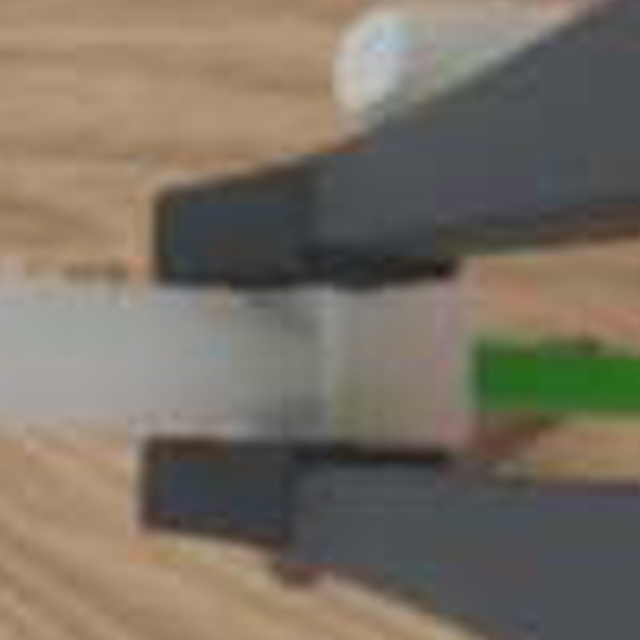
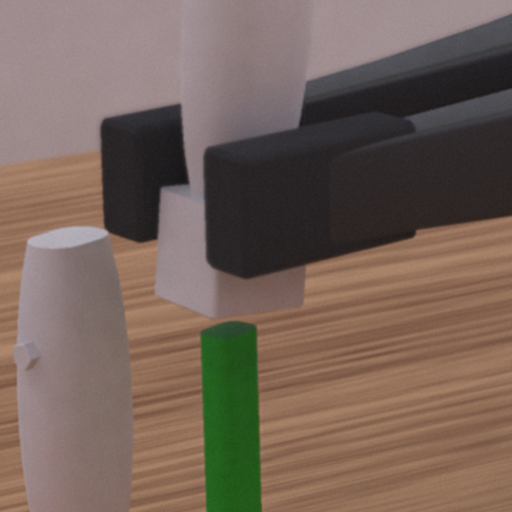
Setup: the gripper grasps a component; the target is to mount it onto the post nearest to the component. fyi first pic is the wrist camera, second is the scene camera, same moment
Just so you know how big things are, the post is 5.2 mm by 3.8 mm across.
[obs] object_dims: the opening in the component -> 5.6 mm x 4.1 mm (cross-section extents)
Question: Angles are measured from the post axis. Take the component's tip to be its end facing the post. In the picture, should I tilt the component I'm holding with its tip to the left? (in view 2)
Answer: No

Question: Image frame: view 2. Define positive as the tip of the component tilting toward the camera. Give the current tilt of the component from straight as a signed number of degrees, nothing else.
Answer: 2
